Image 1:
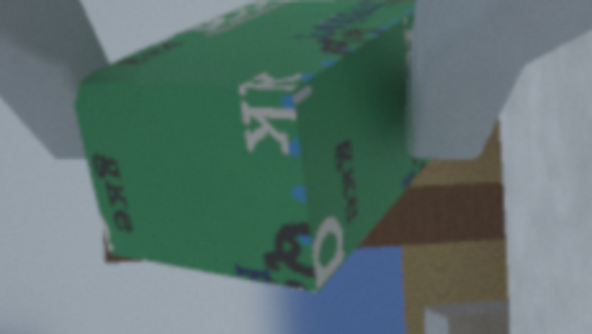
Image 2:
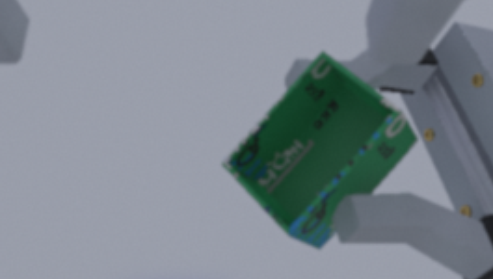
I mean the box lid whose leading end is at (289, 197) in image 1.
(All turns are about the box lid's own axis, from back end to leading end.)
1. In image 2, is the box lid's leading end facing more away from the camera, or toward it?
toward
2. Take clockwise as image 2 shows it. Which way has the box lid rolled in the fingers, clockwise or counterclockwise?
counterclockwise
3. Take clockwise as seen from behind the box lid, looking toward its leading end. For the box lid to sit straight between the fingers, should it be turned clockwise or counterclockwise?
counterclockwise
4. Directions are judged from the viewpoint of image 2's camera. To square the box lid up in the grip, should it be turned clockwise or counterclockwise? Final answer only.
clockwise
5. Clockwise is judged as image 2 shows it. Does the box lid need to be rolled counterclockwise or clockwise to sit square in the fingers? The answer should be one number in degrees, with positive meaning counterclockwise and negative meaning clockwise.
-24
